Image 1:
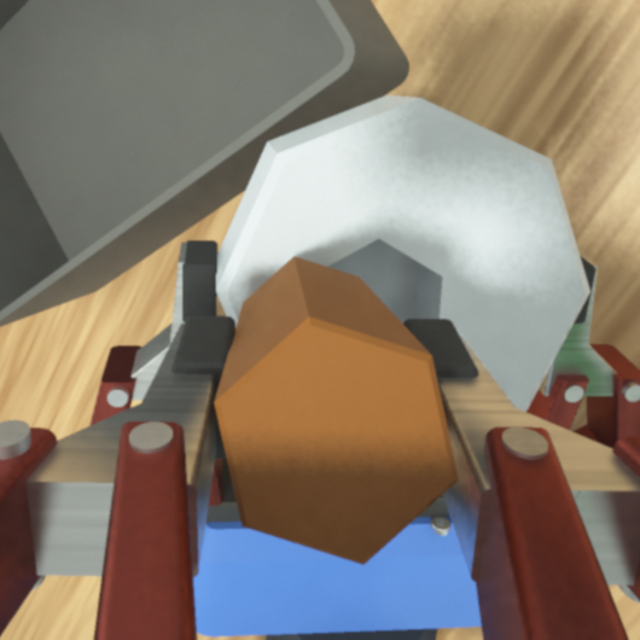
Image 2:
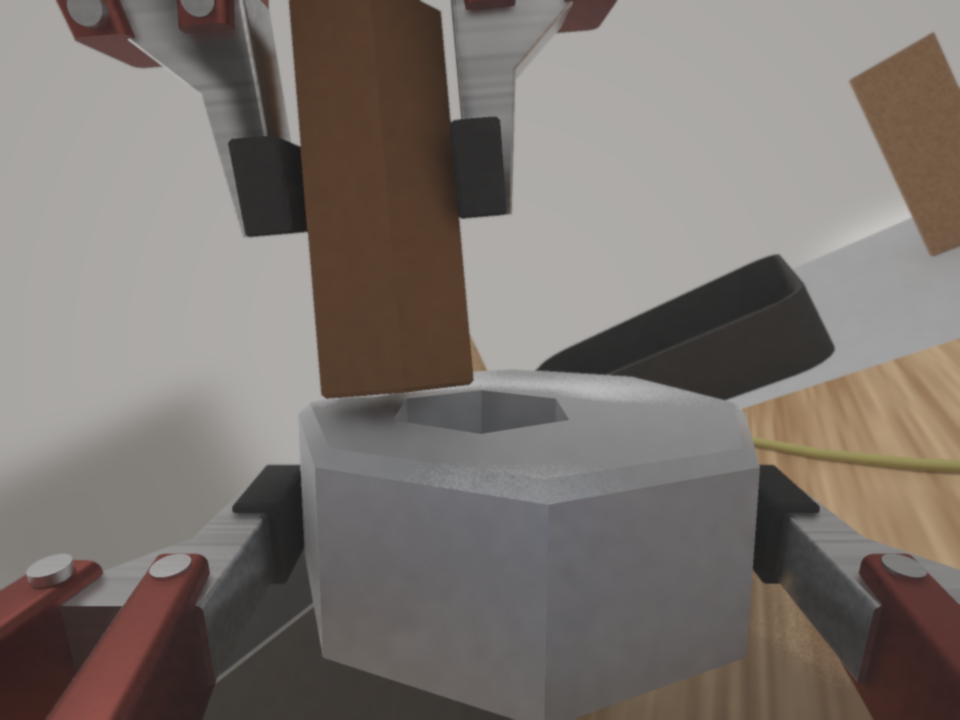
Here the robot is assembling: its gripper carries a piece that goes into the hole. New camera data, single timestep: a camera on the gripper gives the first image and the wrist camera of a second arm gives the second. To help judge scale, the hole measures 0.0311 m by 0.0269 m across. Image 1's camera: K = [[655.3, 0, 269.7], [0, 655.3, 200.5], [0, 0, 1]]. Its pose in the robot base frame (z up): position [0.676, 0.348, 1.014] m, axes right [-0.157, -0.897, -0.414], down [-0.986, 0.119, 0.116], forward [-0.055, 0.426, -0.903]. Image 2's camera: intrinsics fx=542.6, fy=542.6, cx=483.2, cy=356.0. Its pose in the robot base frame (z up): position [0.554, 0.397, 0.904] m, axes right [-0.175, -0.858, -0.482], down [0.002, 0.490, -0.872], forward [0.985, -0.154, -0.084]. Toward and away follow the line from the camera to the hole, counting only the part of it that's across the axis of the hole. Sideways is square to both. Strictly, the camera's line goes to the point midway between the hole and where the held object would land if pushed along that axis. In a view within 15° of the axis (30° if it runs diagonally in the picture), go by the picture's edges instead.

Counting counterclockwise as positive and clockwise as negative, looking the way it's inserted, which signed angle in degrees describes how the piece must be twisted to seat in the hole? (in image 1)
-14°
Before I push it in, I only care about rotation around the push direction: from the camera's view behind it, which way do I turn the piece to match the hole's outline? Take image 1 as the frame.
Clockwise
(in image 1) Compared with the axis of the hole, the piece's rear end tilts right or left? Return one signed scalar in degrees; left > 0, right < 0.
0
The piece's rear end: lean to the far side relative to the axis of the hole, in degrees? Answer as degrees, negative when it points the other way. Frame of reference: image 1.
-10
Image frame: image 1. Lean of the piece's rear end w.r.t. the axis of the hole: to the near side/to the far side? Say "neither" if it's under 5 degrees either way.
Near side
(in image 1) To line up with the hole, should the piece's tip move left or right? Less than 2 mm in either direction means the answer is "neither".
Right
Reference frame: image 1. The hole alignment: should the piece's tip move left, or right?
Right
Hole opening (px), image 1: (374, 313)
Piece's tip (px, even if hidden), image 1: (308, 322)
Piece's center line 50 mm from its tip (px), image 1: (328, 409)
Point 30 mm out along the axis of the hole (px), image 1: (419, 379)
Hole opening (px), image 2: (481, 408)
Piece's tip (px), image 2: (397, 390)
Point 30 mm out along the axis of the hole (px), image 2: (481, 223)
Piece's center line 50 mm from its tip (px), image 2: (371, 91)
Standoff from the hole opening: 3.1 mm
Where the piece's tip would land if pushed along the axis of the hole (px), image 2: (397, 409)
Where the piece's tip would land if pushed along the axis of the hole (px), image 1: (306, 316)
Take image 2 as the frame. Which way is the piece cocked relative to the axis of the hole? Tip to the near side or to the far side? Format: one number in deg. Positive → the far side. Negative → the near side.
-9
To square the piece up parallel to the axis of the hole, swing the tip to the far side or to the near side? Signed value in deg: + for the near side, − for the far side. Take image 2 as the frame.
-9
